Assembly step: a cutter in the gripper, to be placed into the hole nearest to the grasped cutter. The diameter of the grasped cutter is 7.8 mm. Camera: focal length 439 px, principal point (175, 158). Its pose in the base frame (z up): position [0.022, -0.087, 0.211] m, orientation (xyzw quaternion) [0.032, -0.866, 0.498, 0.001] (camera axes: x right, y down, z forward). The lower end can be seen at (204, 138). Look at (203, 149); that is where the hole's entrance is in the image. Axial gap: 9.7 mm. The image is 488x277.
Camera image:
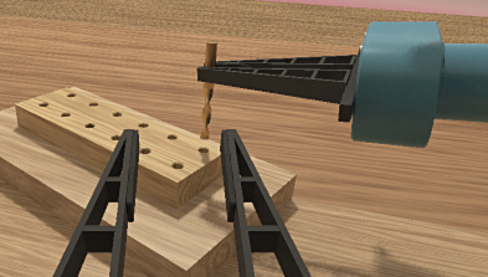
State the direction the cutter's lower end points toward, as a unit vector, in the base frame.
[0.00, 0.00, -1.00]
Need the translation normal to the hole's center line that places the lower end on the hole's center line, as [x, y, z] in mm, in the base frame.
[0.0, 0.1, 0.0]
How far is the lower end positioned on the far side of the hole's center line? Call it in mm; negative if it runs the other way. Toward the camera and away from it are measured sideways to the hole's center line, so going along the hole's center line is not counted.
0.1
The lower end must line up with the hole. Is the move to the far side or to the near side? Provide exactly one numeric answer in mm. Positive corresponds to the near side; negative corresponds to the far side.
0.1
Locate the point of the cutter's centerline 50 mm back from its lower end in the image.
(209, 75)
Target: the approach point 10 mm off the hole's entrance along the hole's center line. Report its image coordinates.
(204, 138)
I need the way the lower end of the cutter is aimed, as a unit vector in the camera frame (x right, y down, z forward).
[-0.03, 0.86, 0.50]
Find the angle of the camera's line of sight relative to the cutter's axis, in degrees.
63°
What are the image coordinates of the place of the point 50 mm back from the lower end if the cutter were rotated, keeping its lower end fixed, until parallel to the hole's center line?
(209, 75)
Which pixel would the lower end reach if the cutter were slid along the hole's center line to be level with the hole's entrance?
(203, 149)
